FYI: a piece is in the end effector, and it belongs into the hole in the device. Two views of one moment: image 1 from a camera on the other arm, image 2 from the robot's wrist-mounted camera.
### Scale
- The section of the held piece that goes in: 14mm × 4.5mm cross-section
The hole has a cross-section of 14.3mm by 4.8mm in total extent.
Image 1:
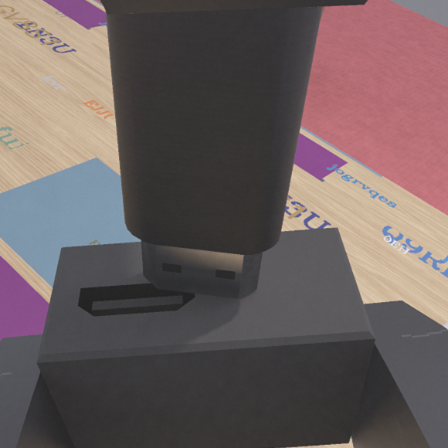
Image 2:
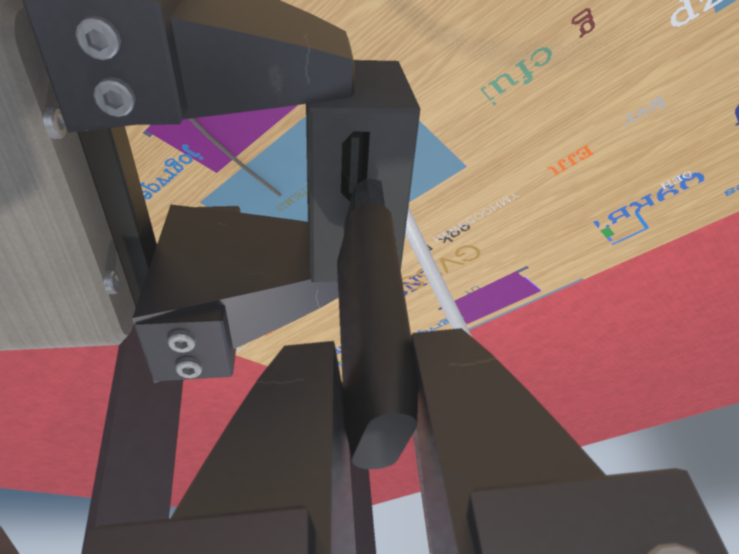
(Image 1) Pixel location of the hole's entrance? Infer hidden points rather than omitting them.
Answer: (136, 298)
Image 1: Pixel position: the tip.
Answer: (200, 281)
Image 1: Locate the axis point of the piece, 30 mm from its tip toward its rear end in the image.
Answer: (210, 45)
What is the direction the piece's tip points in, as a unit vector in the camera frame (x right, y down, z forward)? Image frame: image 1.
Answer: [-0.03, 0.71, 0.71]
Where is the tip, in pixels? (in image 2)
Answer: (360, 208)
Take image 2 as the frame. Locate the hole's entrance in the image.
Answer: (354, 168)
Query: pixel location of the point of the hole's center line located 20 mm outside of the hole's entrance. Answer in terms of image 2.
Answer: (367, 232)
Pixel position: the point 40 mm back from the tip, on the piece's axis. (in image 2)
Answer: (378, 388)
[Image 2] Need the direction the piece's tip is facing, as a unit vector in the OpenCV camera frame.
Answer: [-0.07, -0.71, 0.70]
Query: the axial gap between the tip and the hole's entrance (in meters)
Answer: 0.0008 m
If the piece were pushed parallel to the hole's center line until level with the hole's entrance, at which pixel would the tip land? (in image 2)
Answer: (359, 205)
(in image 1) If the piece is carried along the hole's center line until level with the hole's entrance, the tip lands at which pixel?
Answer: (200, 285)
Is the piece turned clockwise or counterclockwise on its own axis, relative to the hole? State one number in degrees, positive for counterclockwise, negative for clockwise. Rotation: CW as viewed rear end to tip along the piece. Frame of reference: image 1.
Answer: -10.0
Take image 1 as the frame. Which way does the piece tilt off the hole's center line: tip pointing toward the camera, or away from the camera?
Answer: away
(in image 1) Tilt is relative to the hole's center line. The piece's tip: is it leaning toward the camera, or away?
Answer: away
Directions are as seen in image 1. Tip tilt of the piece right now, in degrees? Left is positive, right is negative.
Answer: +4.9°
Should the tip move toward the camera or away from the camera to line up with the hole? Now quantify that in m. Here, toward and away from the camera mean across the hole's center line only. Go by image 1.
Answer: toward, 0.0004 m
